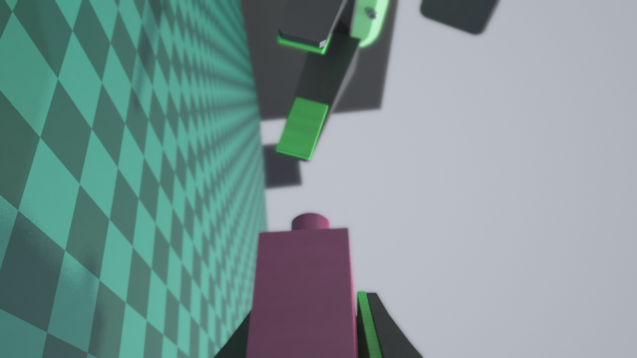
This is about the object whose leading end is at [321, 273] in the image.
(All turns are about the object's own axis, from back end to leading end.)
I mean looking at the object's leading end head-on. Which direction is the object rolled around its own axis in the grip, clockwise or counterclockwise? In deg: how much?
6 degrees clockwise
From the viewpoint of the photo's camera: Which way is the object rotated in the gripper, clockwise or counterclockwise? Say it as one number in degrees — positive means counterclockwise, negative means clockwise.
6
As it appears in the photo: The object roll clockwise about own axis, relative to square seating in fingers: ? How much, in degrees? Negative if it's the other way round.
-6
